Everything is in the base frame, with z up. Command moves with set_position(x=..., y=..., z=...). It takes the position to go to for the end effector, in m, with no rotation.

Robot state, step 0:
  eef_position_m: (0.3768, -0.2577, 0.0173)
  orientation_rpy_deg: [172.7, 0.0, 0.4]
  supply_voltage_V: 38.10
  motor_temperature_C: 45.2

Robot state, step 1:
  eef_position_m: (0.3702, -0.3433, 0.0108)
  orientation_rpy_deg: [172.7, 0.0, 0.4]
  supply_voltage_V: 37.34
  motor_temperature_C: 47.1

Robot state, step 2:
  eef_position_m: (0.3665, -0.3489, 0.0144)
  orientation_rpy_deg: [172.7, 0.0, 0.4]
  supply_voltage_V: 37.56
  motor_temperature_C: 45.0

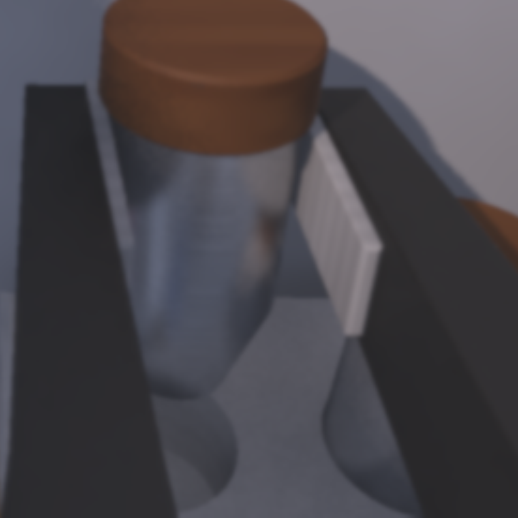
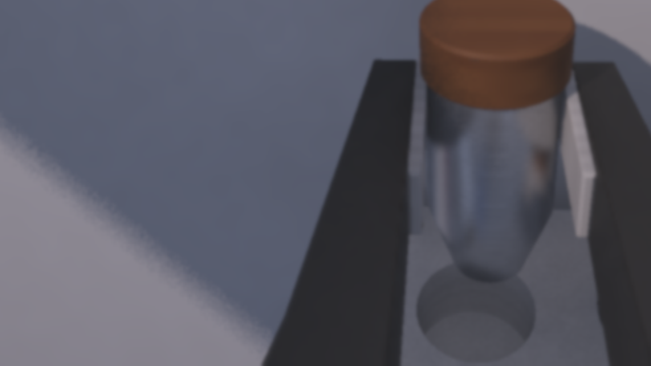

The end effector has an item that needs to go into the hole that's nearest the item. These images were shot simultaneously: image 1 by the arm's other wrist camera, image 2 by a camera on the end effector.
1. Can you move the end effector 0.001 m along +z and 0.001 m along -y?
set_position(x=0.3665, y=-0.3499, z=0.0154)
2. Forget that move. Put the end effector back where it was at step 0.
set_position(x=0.3768, y=-0.2577, z=0.0173)
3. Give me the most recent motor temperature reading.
45.0 C
